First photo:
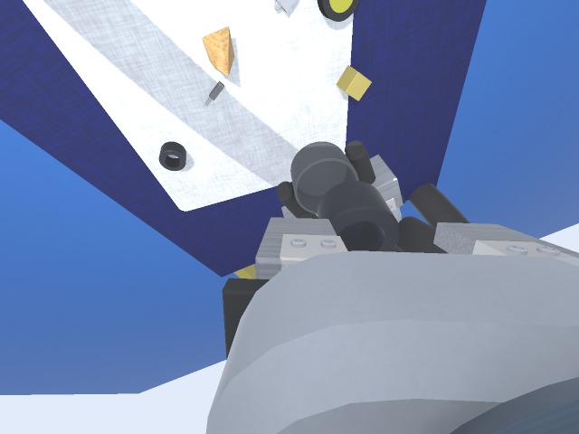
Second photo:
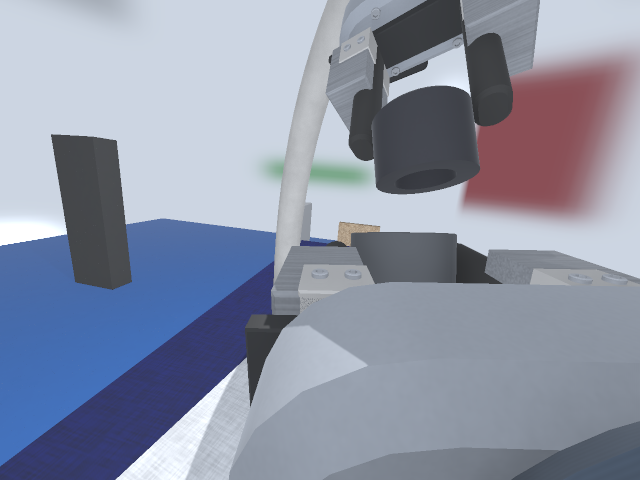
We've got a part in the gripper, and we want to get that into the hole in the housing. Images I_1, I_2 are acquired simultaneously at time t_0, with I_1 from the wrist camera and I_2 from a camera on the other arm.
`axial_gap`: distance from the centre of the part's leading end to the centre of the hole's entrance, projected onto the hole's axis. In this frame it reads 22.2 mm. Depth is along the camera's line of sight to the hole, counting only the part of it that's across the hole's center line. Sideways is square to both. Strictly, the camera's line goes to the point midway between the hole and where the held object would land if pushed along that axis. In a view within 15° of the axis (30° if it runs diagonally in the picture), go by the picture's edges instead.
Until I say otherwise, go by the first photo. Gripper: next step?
Swing the part's rear end 4° right and 6° away from the camera, pivoting on its leading end. Move the part 7.8 mm left and 6.5 mm towards the camera. Then push it straight in.
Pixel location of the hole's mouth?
(326, 189)
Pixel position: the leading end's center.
(350, 210)
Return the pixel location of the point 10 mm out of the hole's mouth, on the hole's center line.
(330, 197)
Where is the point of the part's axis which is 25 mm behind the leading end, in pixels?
(358, 236)
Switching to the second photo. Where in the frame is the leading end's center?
(424, 180)
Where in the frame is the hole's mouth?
(400, 233)
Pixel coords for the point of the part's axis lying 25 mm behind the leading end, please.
(418, 123)
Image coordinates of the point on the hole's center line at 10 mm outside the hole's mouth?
(401, 211)
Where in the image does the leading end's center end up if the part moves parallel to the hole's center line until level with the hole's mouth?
(423, 233)
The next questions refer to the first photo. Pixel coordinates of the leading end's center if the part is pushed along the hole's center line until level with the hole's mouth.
(340, 191)
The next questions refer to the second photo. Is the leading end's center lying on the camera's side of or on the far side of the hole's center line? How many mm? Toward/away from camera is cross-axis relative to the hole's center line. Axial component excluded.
Camera's side, 4.3 mm
